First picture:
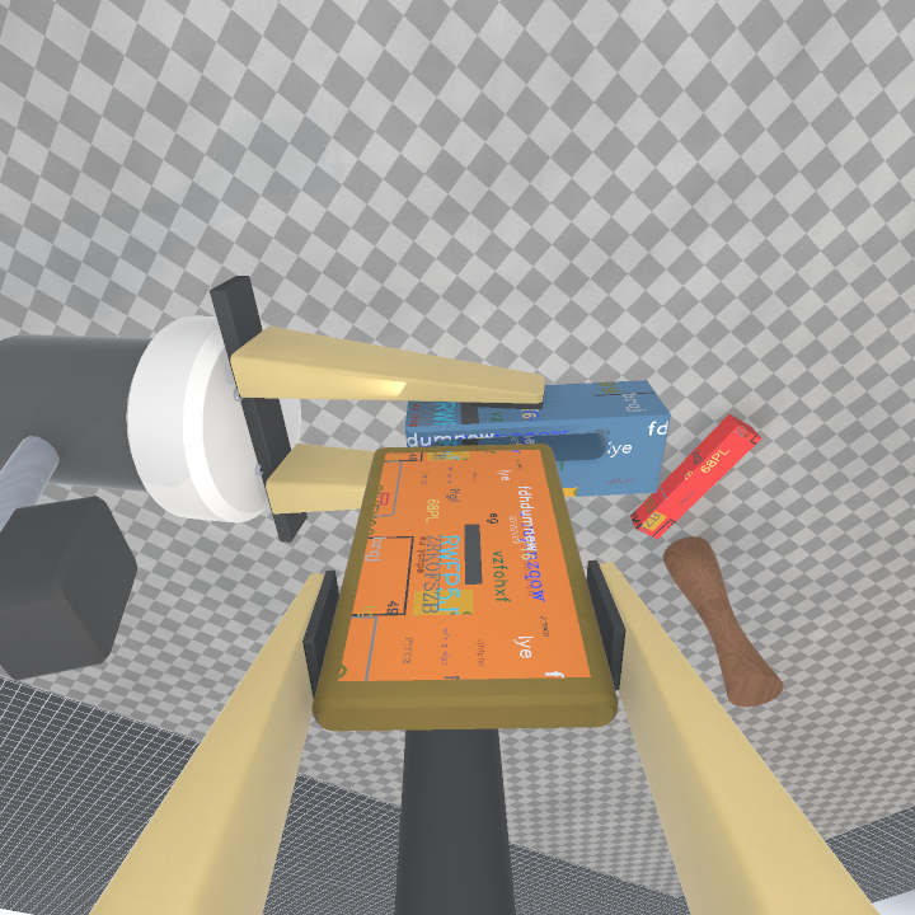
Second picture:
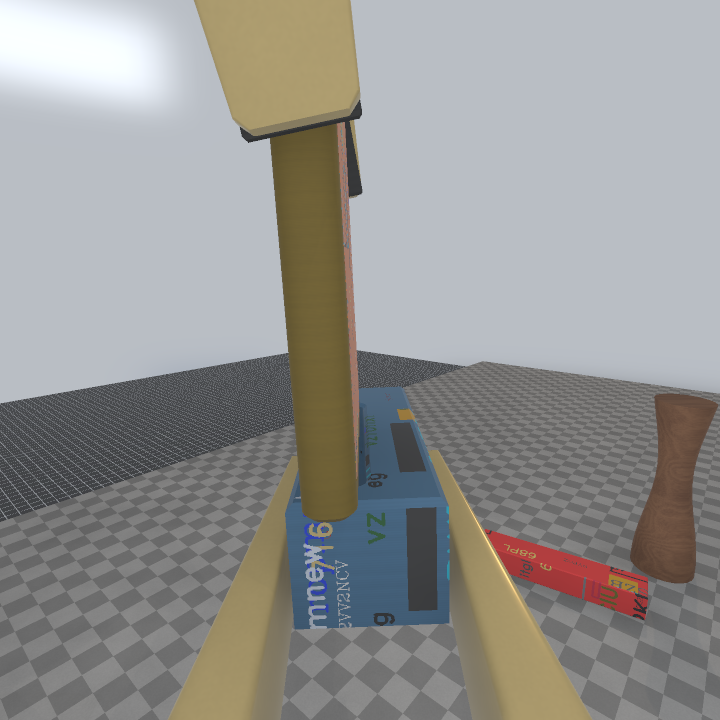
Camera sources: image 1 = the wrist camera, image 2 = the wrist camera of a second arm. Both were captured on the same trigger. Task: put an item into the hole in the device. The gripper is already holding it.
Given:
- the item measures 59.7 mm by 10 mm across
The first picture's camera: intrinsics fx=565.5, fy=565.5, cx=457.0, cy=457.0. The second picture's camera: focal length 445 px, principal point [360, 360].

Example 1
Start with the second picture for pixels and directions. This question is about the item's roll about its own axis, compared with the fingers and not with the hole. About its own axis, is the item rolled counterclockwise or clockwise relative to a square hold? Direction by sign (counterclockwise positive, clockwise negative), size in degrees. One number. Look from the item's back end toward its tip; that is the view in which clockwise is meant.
0
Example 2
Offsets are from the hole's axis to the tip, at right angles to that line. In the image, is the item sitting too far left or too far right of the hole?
Left
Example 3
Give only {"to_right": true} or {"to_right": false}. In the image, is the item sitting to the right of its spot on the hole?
{"to_right": false}
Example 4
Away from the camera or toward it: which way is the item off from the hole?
toward
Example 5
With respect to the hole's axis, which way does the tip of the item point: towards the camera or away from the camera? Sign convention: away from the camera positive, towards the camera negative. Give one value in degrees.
1
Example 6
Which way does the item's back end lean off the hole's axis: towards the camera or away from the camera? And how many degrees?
1 degree towards
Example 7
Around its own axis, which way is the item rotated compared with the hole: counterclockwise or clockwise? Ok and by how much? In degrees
1 degree clockwise
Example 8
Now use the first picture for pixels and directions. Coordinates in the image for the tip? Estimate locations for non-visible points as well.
[462, 456]
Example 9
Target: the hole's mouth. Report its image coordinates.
[518, 451]
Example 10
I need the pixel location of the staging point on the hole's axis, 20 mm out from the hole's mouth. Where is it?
[525, 486]
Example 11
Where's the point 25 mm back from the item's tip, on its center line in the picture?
[463, 501]
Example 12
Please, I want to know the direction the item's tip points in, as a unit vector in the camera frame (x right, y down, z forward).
[0.00, -0.54, 0.84]
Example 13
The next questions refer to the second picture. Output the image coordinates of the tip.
[338, 452]
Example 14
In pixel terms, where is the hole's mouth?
[345, 434]
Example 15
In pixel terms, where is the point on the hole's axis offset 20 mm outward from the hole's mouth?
[341, 364]
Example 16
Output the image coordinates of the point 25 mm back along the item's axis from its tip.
[331, 348]
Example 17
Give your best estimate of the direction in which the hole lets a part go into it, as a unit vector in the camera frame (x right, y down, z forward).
[0.04, 0.98, 0.20]
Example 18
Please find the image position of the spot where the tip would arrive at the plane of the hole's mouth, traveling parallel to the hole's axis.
[338, 463]
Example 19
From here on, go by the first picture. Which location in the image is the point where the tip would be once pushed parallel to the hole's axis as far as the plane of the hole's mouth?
[462, 451]
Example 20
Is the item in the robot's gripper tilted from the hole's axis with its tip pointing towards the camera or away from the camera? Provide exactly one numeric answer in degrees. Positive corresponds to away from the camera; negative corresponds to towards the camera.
1
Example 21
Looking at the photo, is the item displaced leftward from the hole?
Yes
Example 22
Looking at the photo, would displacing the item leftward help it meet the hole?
No
